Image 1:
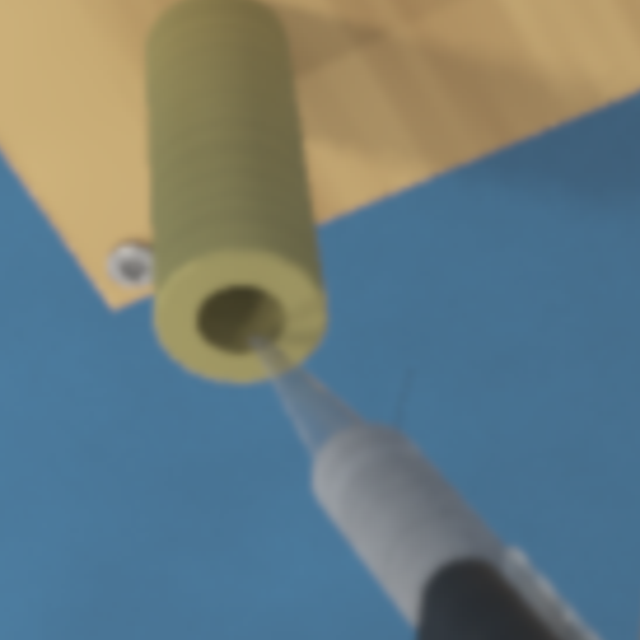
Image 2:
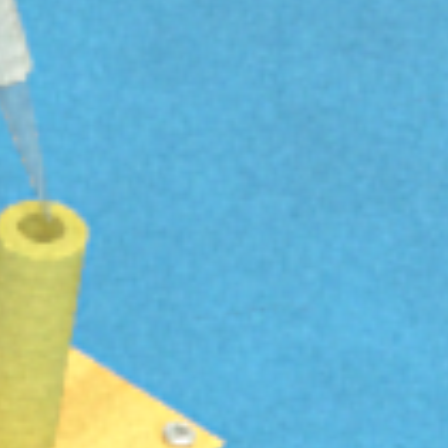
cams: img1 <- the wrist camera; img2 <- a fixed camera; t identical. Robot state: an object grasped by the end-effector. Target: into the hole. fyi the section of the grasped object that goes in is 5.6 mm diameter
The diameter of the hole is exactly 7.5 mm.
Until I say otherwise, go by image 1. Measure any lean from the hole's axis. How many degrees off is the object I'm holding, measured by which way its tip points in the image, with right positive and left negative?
-14°

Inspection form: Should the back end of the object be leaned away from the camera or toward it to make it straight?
The back end should be leaned 15° away from the camera.

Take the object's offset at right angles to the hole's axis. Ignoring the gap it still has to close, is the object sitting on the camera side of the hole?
No

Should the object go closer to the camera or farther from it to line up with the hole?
Closer

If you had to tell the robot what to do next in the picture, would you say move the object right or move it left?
I'd say move it left.

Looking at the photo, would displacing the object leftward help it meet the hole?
Yes

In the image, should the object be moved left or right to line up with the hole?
Left
